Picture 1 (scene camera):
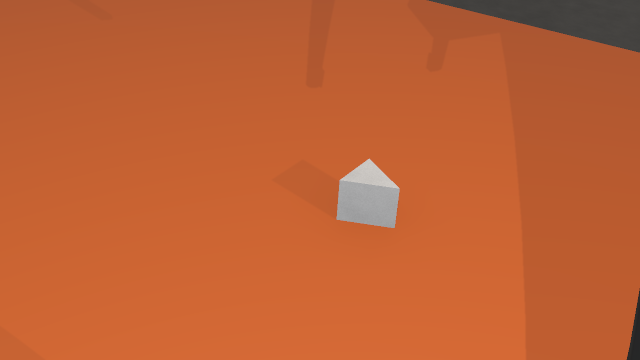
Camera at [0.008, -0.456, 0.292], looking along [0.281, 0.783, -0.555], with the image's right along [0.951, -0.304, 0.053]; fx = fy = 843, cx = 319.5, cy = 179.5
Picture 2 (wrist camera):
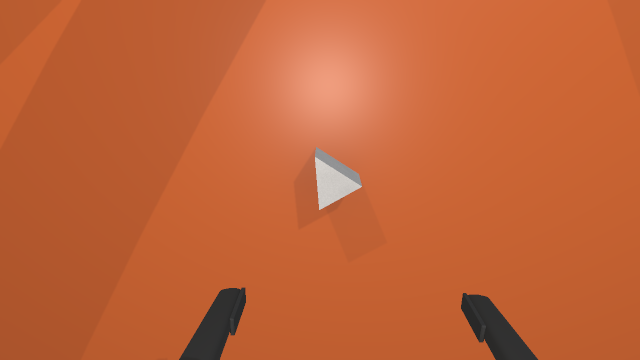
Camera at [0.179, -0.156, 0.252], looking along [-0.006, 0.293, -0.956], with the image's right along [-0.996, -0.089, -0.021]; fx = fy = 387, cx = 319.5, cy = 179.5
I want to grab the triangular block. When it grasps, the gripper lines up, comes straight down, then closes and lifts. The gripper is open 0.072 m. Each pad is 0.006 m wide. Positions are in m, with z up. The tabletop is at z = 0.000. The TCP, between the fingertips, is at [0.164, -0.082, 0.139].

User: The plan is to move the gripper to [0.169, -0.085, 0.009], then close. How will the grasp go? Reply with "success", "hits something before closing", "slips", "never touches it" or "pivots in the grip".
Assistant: success
